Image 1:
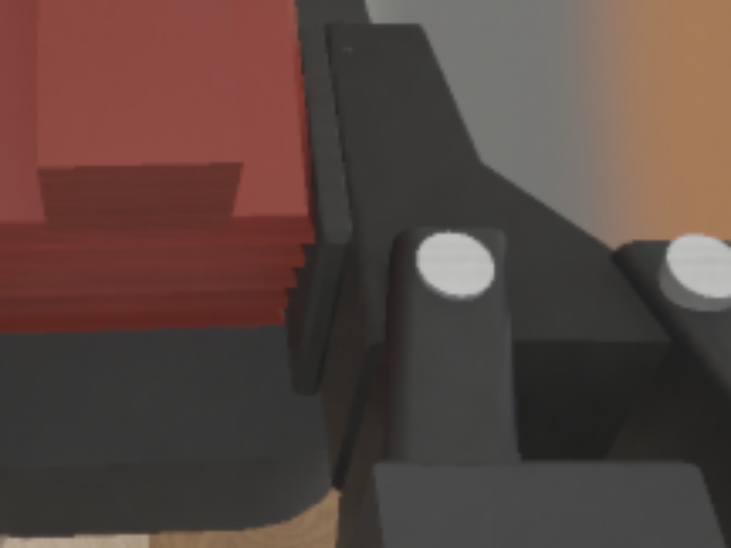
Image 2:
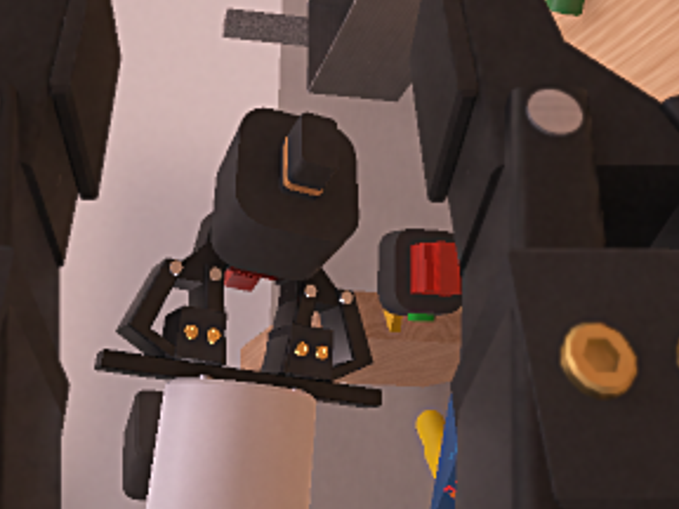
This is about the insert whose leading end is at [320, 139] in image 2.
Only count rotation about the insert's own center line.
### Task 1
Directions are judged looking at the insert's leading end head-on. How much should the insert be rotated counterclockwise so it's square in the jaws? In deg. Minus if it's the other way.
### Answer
+2.2
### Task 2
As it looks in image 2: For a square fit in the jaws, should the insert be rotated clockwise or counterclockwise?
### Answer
Counterclockwise
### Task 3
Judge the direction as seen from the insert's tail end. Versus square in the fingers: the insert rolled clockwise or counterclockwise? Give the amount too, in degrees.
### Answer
Counterclockwise, 2.2°
